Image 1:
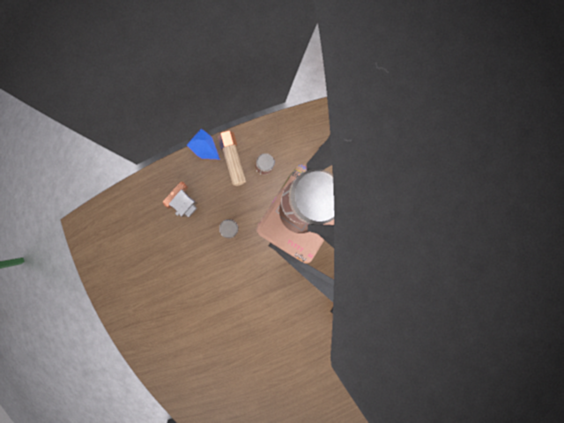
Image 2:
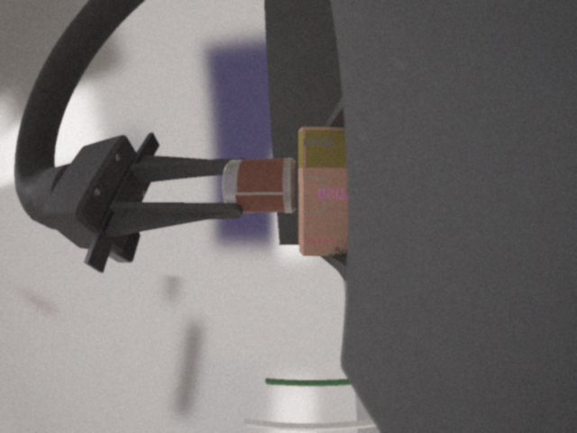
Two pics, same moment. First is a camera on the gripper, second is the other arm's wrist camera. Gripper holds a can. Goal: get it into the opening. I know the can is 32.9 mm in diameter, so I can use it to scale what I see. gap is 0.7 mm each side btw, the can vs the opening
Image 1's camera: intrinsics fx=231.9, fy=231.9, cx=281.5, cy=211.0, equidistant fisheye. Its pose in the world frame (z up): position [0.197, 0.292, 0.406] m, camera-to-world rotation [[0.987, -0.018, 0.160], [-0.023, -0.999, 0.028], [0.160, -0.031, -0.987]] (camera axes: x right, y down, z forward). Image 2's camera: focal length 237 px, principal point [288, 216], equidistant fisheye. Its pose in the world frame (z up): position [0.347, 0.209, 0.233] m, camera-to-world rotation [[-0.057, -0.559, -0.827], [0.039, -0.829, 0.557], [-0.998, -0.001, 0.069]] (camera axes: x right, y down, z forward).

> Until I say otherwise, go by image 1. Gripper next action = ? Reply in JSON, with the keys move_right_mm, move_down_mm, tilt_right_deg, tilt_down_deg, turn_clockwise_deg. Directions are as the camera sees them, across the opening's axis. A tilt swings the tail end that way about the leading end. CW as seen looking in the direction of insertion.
{"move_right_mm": -0.1, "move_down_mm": 7.0, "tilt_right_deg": 0, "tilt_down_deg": 0, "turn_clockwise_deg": 0}
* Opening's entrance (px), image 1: [301, 211]
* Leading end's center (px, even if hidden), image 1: [302, 201]
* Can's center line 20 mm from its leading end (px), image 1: [309, 199]
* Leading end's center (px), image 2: [295, 185]
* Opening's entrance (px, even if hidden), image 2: [300, 194]
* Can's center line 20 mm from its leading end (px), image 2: [263, 185]
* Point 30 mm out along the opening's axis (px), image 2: [250, 194]
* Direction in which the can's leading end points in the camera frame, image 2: [1.00, 0.00, -0.08]
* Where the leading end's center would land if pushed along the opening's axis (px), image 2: [300, 185]
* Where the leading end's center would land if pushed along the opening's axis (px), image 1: [301, 201]
